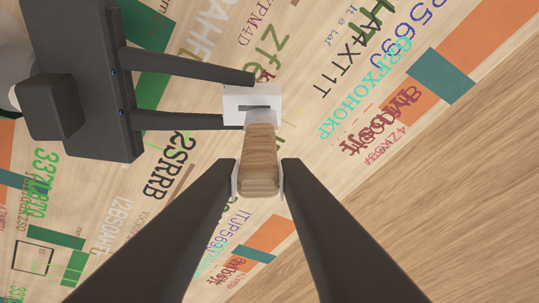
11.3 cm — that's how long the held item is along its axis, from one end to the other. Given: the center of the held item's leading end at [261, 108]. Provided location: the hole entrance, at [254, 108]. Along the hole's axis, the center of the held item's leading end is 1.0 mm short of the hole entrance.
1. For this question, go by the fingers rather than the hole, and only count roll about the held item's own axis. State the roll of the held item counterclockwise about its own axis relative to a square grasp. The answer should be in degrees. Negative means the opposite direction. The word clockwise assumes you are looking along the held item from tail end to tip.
2
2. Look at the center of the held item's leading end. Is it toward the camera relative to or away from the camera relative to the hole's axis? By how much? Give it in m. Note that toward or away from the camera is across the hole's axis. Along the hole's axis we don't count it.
toward, 0.001 m
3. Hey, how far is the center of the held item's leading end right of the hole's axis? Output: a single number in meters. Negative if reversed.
0.005
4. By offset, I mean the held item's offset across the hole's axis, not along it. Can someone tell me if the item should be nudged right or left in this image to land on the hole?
It should be nudged left.
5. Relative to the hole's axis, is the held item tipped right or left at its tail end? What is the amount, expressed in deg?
right, 1°
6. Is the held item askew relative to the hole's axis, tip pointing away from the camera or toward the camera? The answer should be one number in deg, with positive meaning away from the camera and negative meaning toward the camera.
4
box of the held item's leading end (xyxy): [255, 107, 267, 109]
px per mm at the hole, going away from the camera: 1.3
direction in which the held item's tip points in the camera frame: [-0.01, -0.41, 0.91]
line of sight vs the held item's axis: 16°
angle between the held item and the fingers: 10°
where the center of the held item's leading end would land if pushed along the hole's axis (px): [261, 108]
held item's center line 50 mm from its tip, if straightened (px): [257, 137]
